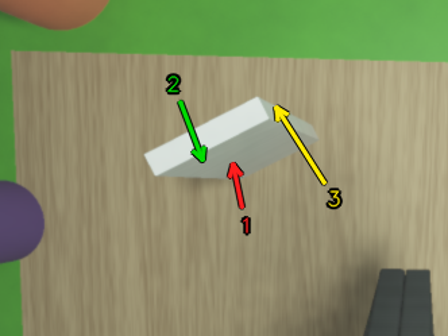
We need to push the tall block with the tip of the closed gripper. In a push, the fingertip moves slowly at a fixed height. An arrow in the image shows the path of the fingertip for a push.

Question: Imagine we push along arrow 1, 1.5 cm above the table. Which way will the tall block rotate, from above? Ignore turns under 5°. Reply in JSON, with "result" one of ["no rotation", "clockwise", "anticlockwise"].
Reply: {"result": "clockwise"}
